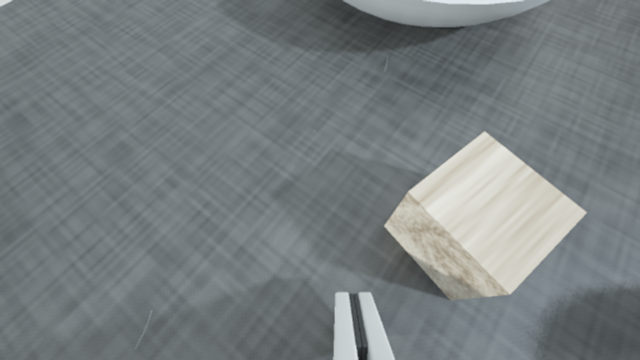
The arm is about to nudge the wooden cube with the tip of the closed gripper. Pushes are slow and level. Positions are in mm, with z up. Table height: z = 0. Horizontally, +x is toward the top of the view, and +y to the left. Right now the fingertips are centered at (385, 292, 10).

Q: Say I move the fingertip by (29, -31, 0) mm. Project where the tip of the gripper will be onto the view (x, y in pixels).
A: (429, 233)

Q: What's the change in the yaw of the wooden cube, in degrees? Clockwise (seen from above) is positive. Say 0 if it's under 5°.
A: 21

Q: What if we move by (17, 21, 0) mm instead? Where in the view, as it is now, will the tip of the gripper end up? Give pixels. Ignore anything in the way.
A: (292, 266)

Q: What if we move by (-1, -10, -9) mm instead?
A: (376, 323)
